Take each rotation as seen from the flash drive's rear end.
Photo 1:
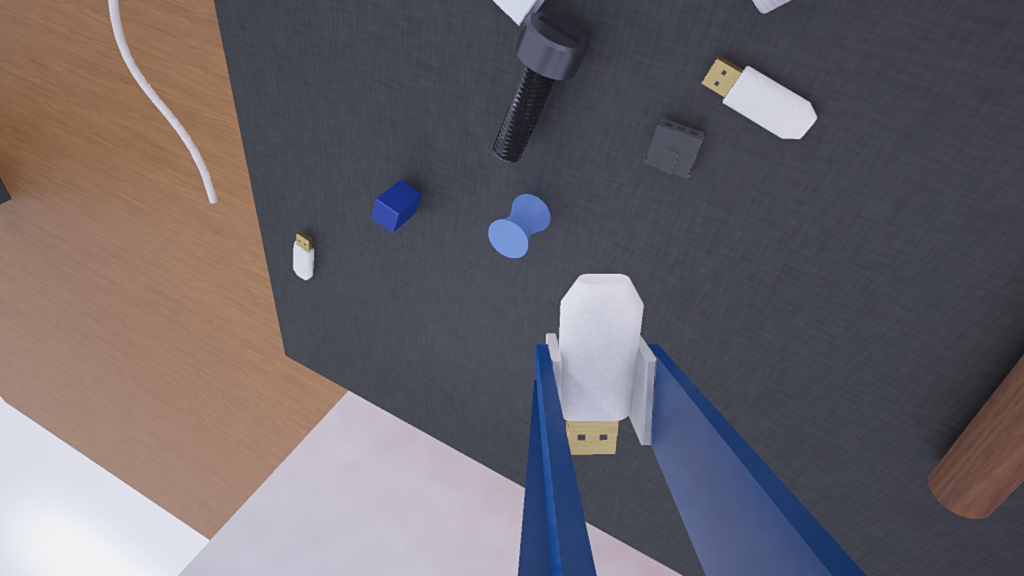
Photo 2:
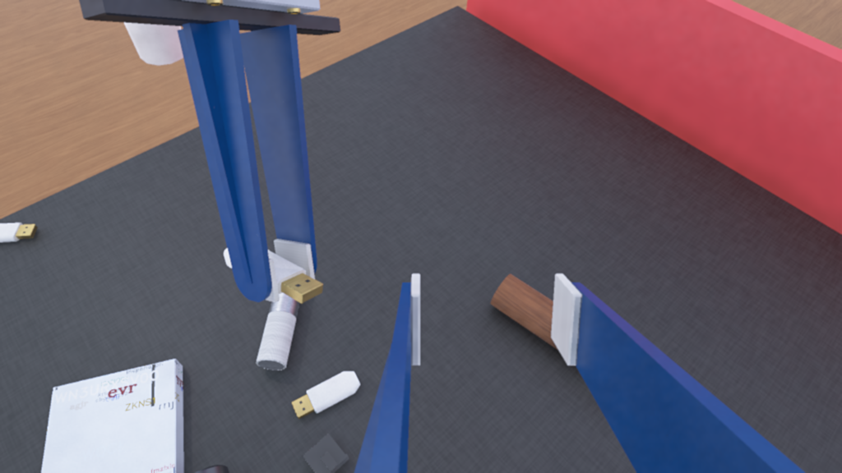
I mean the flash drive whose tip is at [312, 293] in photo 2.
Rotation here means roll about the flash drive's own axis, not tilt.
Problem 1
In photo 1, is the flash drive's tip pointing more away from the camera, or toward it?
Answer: Away
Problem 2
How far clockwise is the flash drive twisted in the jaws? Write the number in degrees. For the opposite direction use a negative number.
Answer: -1
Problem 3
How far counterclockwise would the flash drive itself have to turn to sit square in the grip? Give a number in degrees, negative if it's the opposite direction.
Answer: -1
